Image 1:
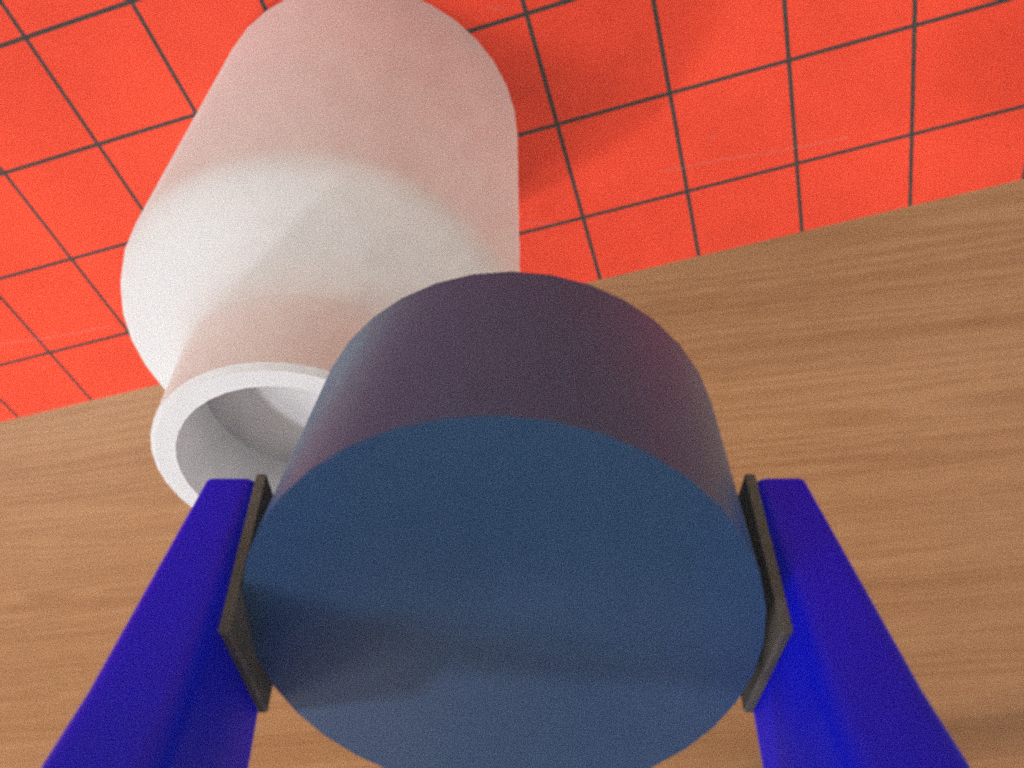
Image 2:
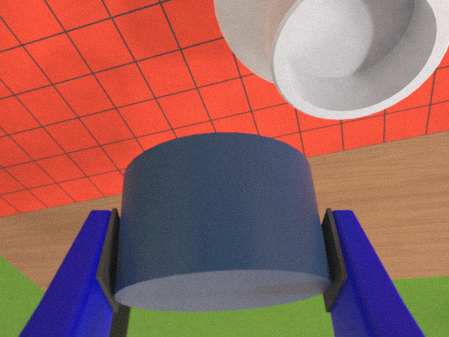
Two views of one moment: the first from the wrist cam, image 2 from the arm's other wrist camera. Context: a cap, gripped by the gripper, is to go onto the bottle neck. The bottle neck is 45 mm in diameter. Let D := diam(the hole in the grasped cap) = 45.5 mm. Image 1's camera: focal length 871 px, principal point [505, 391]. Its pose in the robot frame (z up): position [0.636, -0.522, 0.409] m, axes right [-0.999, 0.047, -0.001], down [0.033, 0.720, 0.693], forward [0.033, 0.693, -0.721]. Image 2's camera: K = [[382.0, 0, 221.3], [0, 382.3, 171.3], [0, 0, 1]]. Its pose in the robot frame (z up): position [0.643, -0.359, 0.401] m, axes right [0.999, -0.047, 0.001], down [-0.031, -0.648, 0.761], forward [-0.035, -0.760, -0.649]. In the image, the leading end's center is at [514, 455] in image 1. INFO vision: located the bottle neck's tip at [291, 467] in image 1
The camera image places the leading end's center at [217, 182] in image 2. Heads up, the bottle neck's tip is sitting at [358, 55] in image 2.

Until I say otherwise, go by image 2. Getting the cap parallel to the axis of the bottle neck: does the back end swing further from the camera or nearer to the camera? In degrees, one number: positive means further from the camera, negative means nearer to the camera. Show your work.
If it were straight, the cap would be seen about 51° from end-on
It's seen about 64° from end-on
Its back end leans 64 - 51 = 13° further from the camera, so its leading end points nearer to the camera
=> -13
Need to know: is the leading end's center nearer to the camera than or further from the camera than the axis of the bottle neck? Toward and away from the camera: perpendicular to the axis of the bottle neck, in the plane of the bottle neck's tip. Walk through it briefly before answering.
Image 2: leading end at [217, 182], bottle neck at [358, 55]
Image 1: leading end at [514, 455], bottle neck at [291, 467]
Let g be the gap along the axis, d the offset away from image 2's camera, and s the offset to the right in image 2
s ≈ -41.3 mm
In image 2 it looks 14.6 mm out along the axis: 0.6 g + 0.76 d + 0.25 s = 14.6
In image 1 it looks -7.1 mm out along the axis: 0.77 g - 0.54 d + 0.34 s = -7.1
Solving: g = 20.6 mm, d = 16.5 mm
=> further
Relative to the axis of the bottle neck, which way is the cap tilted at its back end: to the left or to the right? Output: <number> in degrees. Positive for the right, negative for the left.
0
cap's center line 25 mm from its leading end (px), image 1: [503, 598]
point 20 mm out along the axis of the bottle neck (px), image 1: [267, 570]
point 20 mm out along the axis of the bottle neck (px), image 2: [379, 106]
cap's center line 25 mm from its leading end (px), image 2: [222, 275]
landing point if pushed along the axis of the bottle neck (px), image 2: [218, 130]
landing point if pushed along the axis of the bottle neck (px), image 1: [513, 347]
